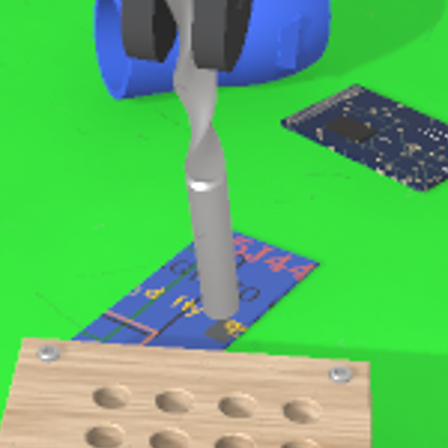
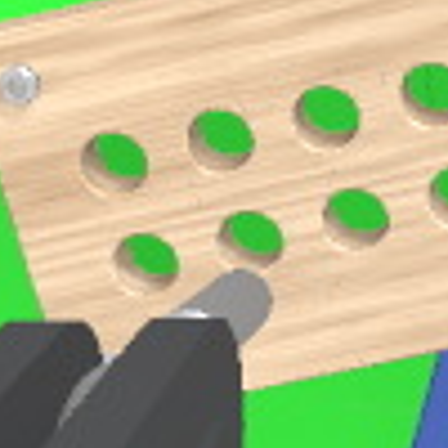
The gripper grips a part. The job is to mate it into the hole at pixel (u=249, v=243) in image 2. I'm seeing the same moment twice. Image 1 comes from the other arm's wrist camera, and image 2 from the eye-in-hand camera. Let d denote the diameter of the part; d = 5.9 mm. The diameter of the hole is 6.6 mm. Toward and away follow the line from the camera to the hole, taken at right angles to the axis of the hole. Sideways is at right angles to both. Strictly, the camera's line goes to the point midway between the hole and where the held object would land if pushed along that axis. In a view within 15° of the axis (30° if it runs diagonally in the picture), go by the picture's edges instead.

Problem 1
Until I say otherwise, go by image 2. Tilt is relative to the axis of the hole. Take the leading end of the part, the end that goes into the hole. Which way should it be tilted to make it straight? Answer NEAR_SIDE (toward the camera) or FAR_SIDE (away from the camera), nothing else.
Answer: NEAR_SIDE
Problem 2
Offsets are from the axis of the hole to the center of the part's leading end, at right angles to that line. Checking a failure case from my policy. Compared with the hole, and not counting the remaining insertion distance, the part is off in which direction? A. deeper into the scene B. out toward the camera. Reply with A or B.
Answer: B
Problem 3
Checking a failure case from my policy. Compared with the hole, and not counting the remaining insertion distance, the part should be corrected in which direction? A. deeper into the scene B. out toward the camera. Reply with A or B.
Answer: A
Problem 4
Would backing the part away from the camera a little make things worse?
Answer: No
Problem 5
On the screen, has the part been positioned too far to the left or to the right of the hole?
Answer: It has been positioned too far to the right.
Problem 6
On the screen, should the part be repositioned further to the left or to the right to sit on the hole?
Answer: It should be repositioned further to the left.
